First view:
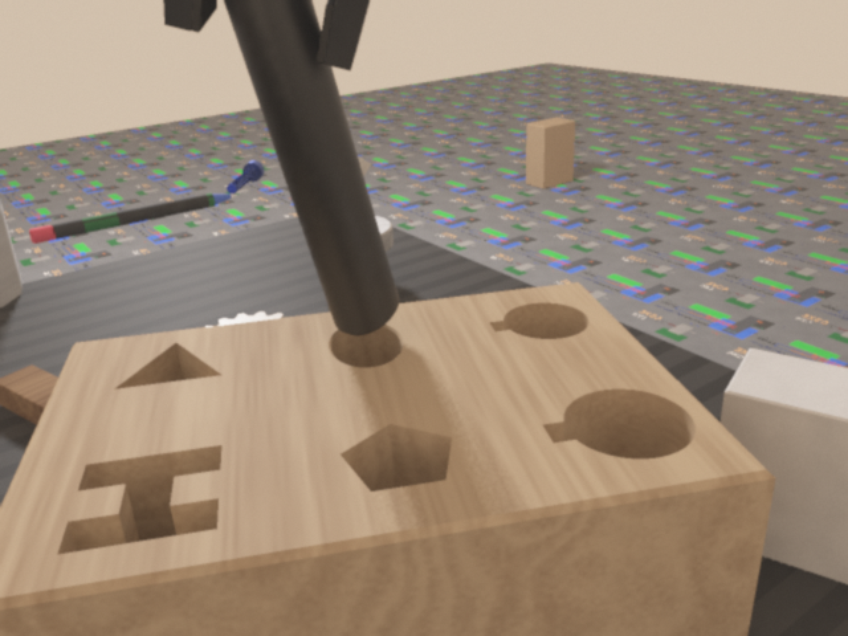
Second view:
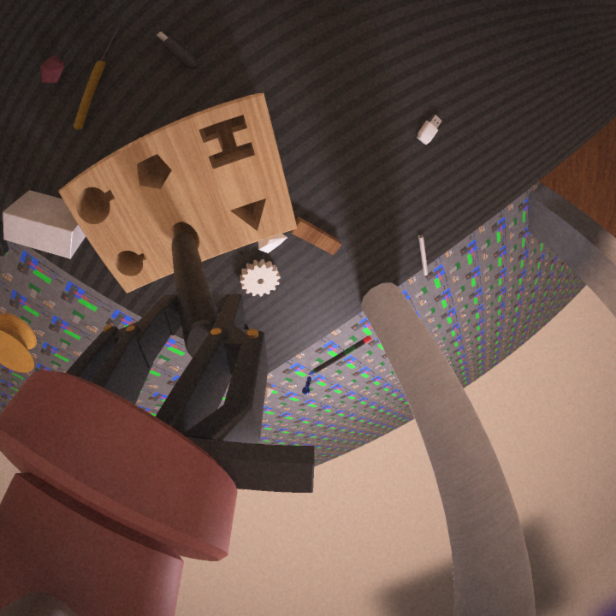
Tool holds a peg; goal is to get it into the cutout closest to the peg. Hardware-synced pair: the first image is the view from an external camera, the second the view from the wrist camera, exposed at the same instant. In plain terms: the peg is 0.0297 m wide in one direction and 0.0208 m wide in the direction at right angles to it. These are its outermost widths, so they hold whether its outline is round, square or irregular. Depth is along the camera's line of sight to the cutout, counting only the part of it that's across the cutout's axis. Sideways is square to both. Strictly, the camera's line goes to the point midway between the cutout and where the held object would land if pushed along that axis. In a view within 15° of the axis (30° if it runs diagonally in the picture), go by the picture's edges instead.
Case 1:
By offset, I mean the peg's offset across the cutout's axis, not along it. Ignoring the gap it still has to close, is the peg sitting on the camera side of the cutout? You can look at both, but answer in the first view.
No
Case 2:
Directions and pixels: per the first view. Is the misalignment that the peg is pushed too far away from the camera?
Yes
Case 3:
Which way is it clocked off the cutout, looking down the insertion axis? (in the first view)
Clockwise
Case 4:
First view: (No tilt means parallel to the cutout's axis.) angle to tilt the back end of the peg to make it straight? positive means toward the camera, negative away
-3°
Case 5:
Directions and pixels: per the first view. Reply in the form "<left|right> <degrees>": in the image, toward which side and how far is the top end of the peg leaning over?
left 12
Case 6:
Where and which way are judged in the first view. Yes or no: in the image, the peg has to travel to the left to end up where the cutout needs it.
Yes
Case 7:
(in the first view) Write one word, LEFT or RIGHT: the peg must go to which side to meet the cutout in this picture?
LEFT
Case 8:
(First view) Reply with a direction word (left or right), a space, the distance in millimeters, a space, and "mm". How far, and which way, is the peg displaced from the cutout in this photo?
right 1 mm
